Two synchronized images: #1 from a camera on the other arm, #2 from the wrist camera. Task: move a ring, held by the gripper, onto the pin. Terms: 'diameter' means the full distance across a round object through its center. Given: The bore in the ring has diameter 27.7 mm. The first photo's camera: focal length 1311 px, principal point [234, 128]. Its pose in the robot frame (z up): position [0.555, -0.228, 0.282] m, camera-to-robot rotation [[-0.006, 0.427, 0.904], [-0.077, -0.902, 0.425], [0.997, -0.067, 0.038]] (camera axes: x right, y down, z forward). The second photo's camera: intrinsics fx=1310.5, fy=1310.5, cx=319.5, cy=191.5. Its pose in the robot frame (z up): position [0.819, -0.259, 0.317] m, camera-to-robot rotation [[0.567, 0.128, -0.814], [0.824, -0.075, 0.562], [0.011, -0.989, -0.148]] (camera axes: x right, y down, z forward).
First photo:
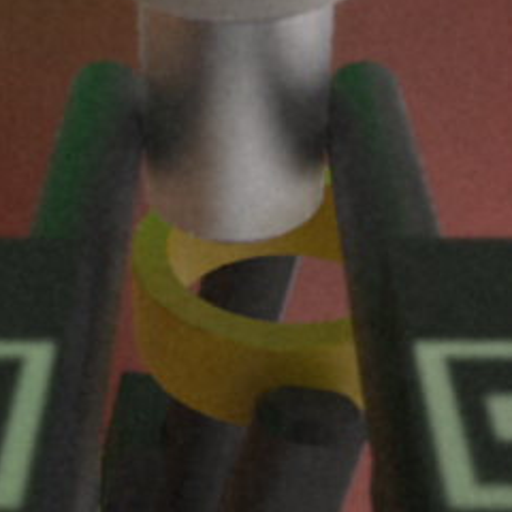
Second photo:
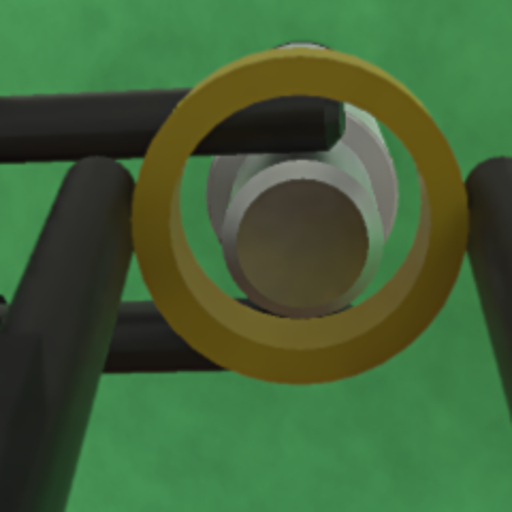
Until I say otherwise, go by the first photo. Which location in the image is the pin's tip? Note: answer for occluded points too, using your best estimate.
[234, 202]
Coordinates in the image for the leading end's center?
[288, 245]
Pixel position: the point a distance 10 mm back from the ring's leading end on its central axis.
[286, 314]
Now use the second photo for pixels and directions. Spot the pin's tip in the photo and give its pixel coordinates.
[302, 243]
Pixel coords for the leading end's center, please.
[300, 203]
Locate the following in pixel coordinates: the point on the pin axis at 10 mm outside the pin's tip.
[302, 264]
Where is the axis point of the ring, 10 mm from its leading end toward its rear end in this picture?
[300, 221]
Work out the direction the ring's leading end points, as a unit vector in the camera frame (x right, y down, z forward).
[-0.01, -0.19, 0.98]
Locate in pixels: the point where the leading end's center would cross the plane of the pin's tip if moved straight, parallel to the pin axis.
[300, 193]
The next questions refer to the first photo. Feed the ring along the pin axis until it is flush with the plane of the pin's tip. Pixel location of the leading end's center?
[289, 202]
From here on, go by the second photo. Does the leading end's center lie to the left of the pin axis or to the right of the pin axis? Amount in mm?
left, 0.3 mm
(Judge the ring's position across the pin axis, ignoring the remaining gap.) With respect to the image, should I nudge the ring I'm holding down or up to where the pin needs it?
down
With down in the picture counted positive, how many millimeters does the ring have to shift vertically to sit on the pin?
6.2 mm
